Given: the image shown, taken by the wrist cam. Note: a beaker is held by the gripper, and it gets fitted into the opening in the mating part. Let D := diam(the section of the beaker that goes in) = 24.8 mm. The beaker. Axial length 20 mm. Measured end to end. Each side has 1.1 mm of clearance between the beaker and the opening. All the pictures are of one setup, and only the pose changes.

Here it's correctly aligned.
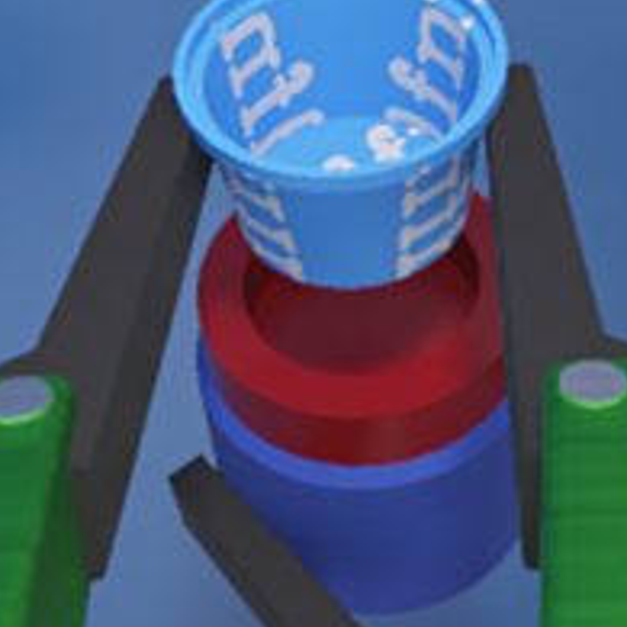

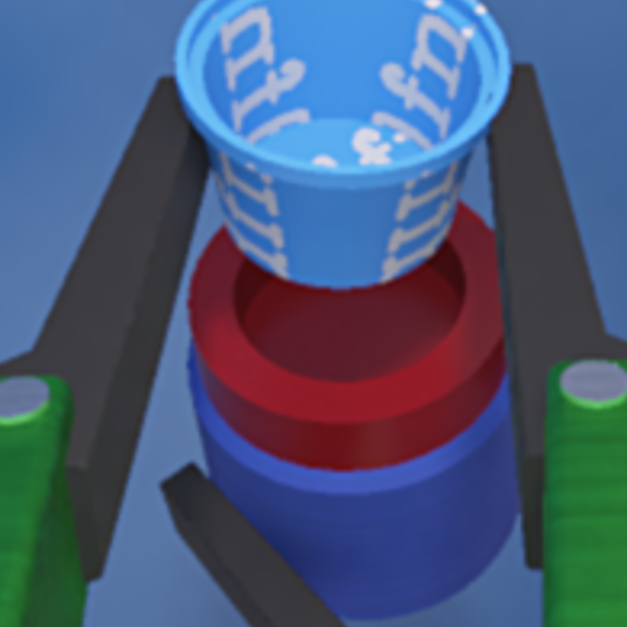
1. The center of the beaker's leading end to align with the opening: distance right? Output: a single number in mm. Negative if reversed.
0

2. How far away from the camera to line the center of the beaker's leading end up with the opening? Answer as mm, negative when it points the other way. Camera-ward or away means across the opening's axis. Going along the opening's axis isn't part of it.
2
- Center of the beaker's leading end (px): x=337, y=198
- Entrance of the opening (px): x=349, y=287
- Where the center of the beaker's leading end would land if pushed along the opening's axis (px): x=348, y=301
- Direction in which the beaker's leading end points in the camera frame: [-0.05, 0.75, 0.66]
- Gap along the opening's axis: 17 mm

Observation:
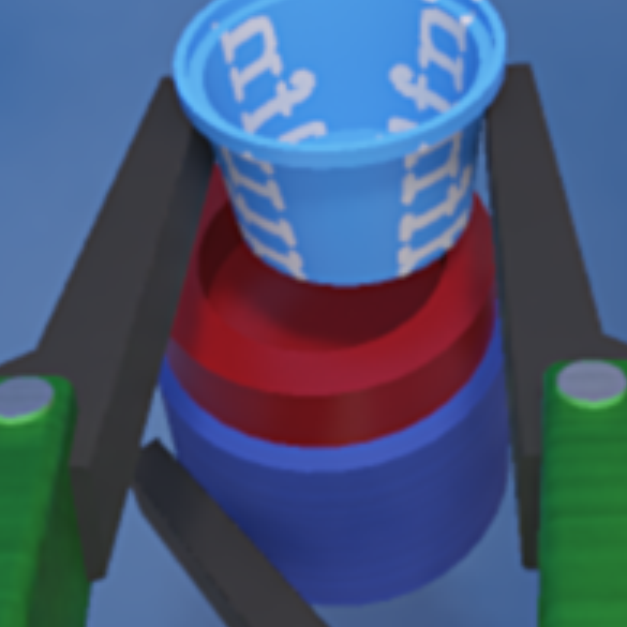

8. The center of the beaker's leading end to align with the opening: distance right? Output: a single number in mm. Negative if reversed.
-4

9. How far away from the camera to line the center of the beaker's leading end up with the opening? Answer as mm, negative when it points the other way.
-2

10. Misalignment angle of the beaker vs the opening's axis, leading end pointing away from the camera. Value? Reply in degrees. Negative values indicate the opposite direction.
-6.3
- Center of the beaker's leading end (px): x=355, y=202
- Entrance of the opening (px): x=322, y=251
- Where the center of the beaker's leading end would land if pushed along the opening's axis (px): x=358, y=234
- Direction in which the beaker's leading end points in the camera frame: [0.07, 0.81, 0.58]
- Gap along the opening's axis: 5 mm

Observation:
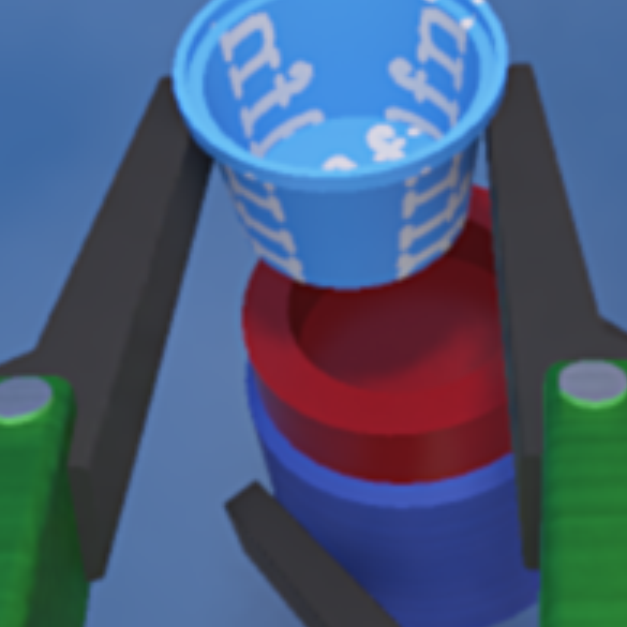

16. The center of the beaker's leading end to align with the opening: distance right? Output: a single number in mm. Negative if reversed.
4

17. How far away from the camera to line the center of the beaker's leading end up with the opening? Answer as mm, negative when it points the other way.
-1

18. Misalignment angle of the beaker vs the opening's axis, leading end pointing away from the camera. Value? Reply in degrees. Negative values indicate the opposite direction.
1.8
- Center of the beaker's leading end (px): x=353, y=197
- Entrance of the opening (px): x=404, y=295
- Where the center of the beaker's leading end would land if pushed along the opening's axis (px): x=371, y=291
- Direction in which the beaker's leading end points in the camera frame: [0.05, 0.74, 0.67]
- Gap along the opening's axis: 15 mm

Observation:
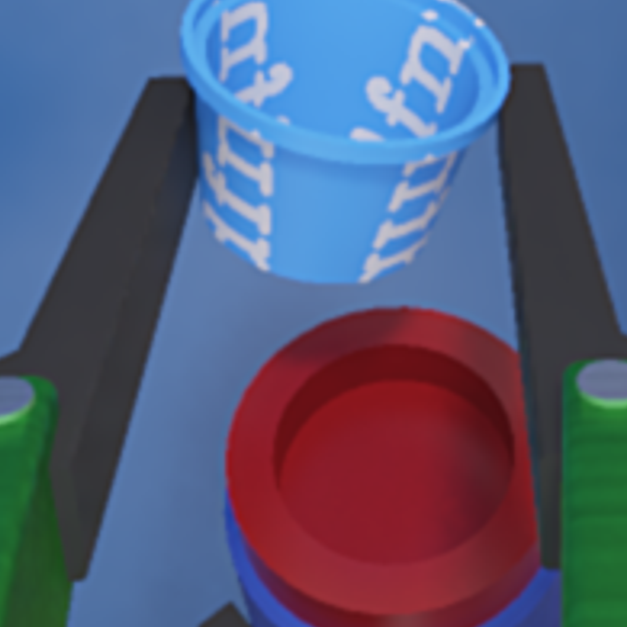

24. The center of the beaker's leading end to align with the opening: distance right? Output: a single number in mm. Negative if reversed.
5

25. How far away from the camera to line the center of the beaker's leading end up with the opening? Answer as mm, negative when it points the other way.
-16

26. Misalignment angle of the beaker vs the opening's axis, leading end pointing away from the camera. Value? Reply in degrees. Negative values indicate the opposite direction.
-12.6
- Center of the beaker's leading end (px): x=315, y=203
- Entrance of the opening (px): x=393, y=448
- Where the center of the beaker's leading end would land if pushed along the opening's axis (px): x=333, y=329
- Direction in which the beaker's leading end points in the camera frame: [-0.18, 0.82, 0.55]
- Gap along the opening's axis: 25 mm

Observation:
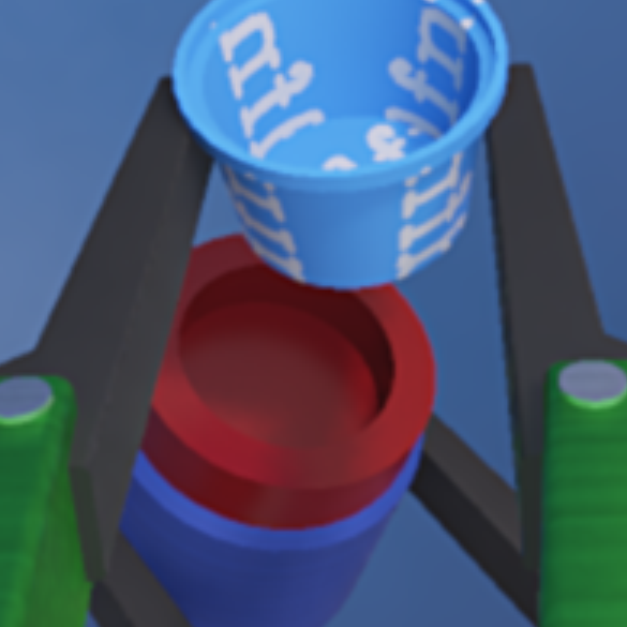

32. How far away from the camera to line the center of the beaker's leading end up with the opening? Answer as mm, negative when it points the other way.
2
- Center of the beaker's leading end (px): x=353, y=197
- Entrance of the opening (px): x=288, y=351
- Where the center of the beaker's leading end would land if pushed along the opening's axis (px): x=287, y=364
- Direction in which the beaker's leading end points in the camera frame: [0.05, 0.74, 0.67]
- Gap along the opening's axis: 31 mm

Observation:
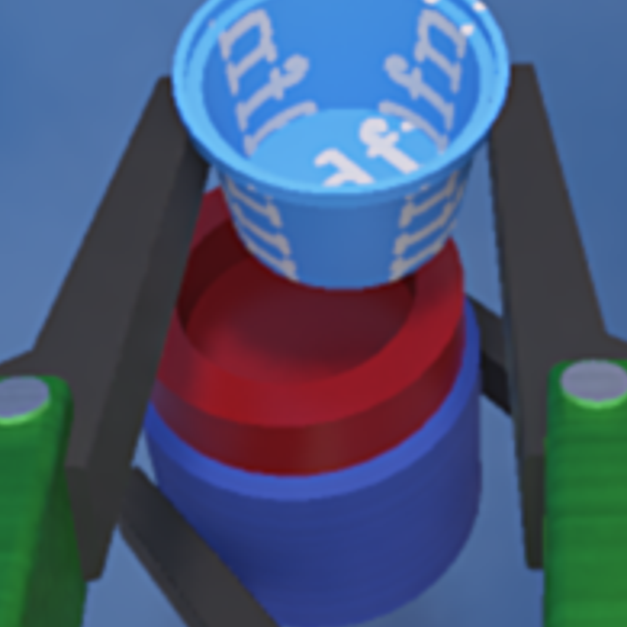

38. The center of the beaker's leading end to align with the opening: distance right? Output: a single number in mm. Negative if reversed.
-7

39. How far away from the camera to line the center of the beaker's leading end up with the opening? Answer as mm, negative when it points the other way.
-2

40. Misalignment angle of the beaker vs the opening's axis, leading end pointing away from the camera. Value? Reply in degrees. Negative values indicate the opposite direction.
5.3
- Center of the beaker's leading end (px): x=346, y=193
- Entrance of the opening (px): x=296, y=285
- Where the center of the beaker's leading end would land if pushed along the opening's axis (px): x=353, y=264
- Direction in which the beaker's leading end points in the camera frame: [0.01, 0.69, 0.73]
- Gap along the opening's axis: 11 mm

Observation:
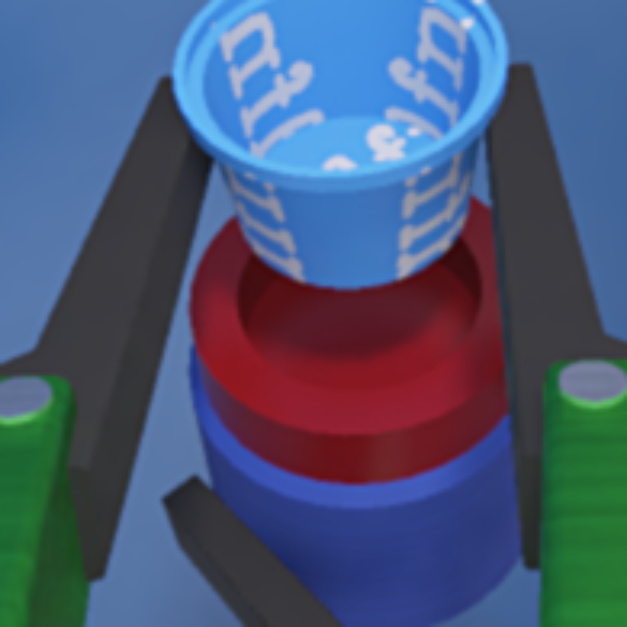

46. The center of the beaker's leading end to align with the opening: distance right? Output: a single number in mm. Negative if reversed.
0

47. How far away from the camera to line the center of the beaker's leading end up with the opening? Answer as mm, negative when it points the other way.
-4

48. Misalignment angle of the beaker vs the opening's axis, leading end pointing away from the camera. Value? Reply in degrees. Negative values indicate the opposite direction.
0.0
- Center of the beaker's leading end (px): x=353, y=197
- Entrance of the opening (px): x=359, y=289
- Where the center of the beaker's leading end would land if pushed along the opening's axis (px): x=359, y=259
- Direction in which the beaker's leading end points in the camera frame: [0.05, 0.74, 0.67]
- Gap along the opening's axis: 10 mm
